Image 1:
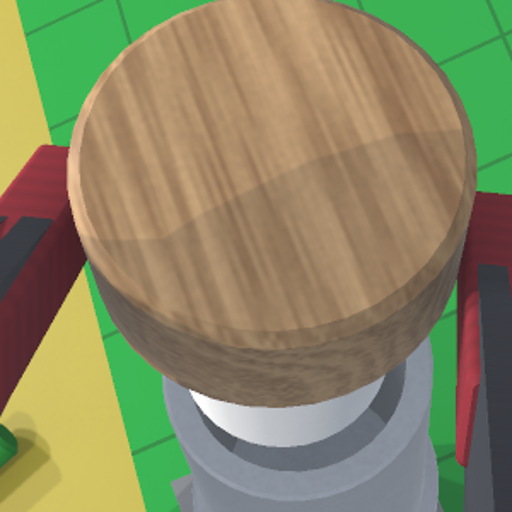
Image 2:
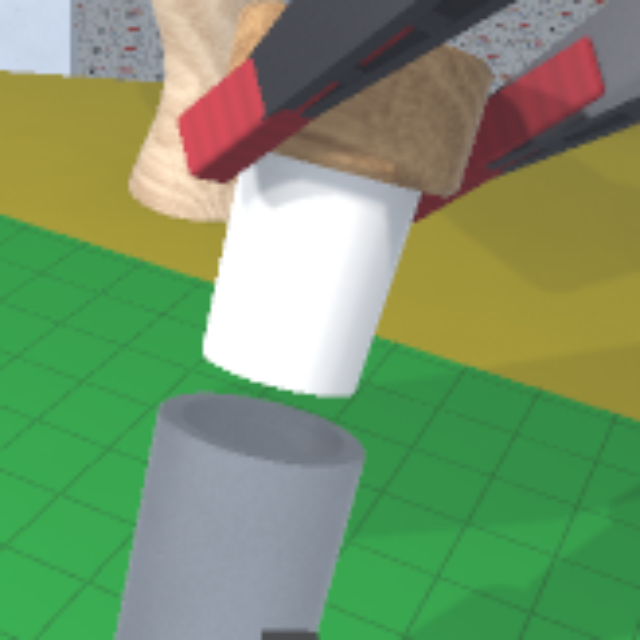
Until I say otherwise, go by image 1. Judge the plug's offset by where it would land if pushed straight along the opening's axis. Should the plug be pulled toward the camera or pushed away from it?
pushed
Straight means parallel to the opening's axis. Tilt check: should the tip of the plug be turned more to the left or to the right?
right
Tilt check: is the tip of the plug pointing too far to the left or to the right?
left
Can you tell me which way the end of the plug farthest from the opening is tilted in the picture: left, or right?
Right
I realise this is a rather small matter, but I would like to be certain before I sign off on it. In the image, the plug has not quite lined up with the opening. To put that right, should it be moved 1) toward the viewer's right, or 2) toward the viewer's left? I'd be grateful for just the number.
1
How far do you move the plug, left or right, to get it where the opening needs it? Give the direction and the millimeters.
0.9 mm right
